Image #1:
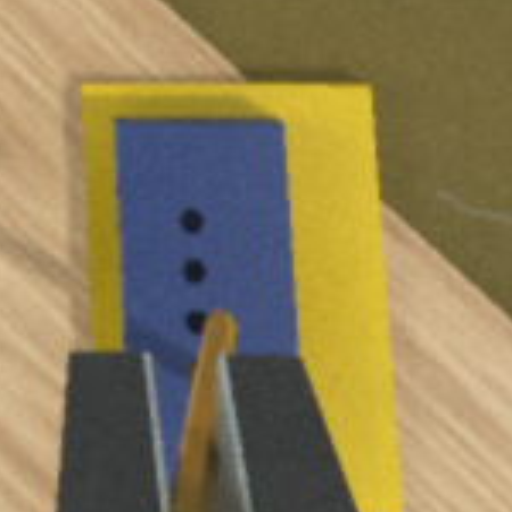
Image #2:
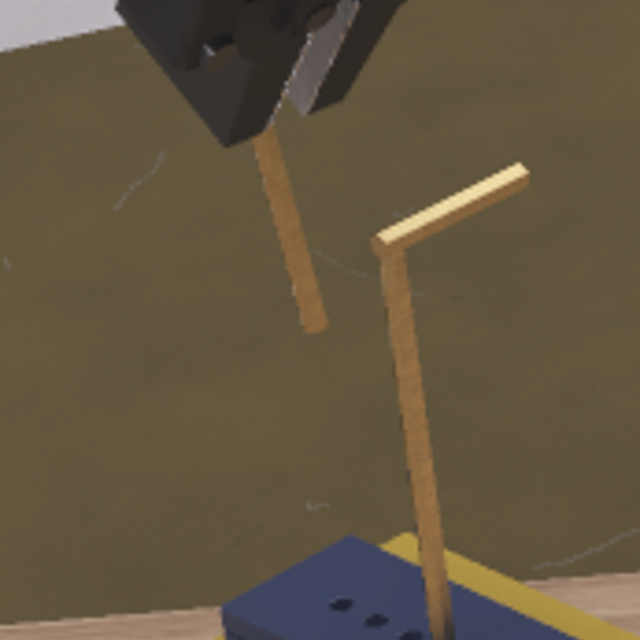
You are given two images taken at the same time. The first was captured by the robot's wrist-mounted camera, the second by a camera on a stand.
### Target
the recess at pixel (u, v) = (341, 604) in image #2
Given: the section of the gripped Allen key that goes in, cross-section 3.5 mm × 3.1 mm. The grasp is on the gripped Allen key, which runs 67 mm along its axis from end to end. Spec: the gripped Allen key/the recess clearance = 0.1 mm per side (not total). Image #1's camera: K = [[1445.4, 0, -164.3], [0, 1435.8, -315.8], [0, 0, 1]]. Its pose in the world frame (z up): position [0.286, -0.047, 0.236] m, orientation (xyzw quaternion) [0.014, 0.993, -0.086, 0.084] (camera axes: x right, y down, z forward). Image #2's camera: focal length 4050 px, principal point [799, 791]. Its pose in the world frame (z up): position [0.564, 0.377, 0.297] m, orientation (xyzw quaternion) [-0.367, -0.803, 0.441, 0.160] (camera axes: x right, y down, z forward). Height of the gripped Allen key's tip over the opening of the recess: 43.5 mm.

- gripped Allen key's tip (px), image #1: [221, 324]
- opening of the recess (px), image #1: [191, 221]
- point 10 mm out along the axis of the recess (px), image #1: [197, 235]
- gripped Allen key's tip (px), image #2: [316, 328]
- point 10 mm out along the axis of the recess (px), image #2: [332, 541]
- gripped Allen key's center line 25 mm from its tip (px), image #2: [270, 163]
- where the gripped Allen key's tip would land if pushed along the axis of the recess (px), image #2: [358, 611]
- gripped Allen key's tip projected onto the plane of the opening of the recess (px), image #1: [194, 245]
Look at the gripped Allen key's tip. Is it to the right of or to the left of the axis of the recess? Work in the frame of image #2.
right
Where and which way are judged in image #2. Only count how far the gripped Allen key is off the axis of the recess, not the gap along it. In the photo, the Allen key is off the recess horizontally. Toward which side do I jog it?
The left side
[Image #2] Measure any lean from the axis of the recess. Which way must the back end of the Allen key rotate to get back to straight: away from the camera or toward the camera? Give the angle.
Away from the camera, 4.1°
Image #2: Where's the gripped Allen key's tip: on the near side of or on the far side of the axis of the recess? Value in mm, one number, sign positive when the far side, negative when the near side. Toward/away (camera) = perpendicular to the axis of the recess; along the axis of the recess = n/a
-2.5
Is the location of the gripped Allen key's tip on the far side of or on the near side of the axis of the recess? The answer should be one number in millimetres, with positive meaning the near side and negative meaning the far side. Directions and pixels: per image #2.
+2.5
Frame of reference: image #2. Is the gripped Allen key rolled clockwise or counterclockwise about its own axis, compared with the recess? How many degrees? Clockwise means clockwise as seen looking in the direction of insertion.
Can't tell exactly from this view: probably between 30.0 degrees clockwise and 4.0 degrees counterclockwise. I'd look again from closer, or from another side.
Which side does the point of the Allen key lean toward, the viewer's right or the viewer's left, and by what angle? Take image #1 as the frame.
The viewer's right, 7.3°
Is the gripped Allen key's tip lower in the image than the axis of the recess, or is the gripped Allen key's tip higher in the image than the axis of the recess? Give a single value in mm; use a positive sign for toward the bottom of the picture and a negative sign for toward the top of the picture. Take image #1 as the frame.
+3.3
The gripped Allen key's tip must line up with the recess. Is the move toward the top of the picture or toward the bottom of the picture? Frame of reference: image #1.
up
